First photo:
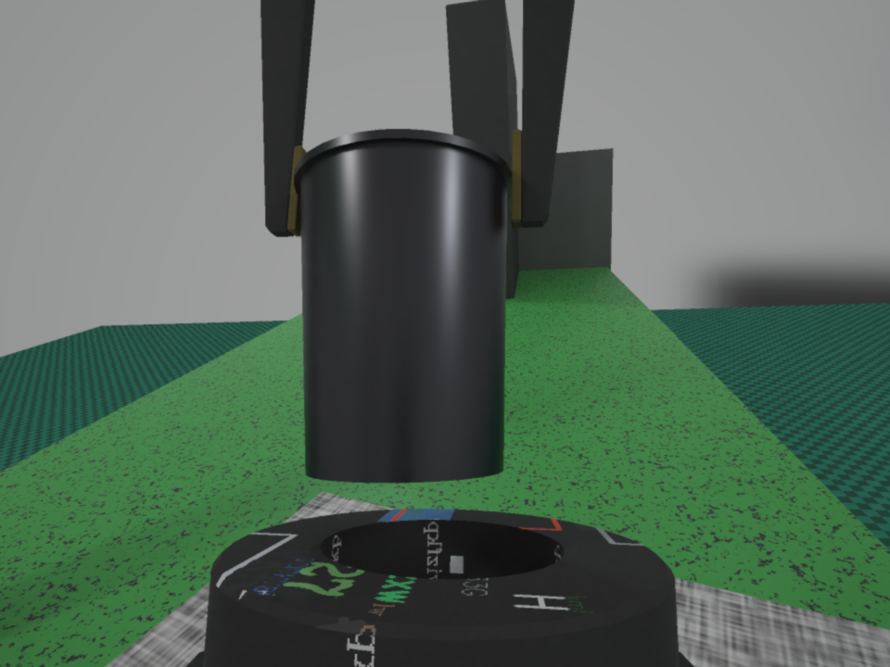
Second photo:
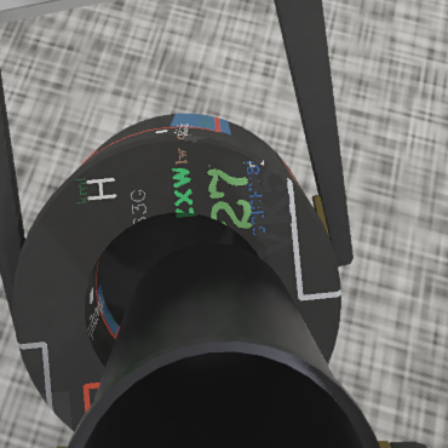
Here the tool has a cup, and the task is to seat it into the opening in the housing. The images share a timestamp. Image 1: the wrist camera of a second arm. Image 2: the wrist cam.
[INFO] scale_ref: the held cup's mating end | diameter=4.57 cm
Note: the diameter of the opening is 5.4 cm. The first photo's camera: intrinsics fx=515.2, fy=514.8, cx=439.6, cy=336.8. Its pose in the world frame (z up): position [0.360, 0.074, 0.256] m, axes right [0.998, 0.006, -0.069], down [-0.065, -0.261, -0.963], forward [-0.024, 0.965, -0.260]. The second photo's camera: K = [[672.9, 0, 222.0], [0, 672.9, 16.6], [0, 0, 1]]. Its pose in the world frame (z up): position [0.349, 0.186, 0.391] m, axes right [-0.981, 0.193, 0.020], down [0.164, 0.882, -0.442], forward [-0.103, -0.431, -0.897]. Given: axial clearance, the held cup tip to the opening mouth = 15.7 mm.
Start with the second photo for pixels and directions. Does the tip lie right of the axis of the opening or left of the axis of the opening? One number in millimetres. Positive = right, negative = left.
8.9

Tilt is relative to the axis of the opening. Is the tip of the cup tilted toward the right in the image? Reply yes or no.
no

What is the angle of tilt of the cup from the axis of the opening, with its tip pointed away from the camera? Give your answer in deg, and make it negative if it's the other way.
1

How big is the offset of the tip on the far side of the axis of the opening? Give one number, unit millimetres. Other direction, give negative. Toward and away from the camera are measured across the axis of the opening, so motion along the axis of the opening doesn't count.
-0.5
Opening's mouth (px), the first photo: [442, 542]
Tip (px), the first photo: [405, 470]
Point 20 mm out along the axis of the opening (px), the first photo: [443, 452]
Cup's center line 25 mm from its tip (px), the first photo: [405, 364]
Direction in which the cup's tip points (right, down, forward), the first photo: [0.01, 0.99, -0.15]
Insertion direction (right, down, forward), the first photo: [-0.02, 0.99, -0.16]
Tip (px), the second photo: [210, 330]
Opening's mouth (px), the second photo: [178, 307]
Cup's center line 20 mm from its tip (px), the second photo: [213, 366]
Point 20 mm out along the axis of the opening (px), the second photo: [175, 338]
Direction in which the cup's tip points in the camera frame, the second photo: [-0.05, 0.04, 1.00]
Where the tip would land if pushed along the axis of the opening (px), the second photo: [210, 306]
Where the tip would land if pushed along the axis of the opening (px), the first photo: [403, 540]
